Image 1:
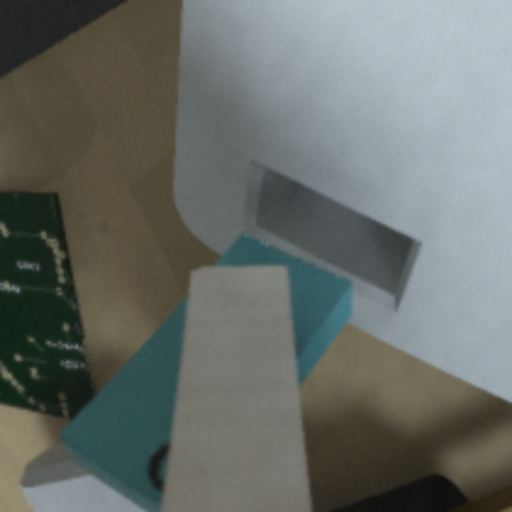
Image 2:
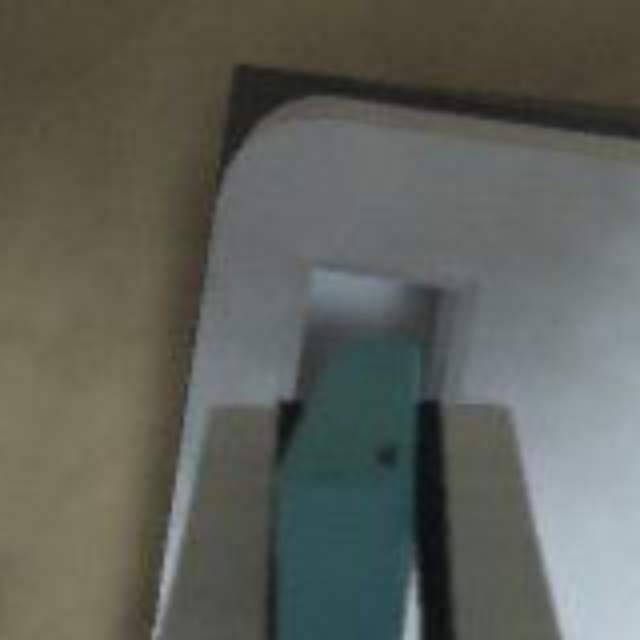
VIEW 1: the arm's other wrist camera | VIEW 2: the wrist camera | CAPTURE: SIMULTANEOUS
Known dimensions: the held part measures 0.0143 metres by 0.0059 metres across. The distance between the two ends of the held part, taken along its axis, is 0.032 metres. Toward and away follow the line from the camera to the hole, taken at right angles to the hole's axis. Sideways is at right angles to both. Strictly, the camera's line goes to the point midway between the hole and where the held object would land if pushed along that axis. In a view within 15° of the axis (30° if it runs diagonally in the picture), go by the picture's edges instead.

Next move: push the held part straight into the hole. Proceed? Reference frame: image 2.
No. Tilt the held part's back end 4.6° right and 2.6° away from the camera, pivoting on its leading end. Roll it 8.9° clockwise, as seen from its back end. Then slide it straight in.
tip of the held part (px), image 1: (298, 271)
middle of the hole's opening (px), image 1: (325, 238)
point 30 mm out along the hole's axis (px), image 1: (177, 424)
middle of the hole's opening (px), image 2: (367, 405)
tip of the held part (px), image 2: (378, 435)
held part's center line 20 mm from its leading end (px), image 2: (354, 530)
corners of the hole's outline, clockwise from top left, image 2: (313, 272), (462, 294), (419, 530), (275, 509)
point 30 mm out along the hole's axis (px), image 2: (369, 563)
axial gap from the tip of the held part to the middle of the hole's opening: 6.6 mm
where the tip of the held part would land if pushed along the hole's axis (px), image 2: (377, 408)
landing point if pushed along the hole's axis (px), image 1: (326, 234)
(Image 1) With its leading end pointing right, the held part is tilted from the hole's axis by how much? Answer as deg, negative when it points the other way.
0.4
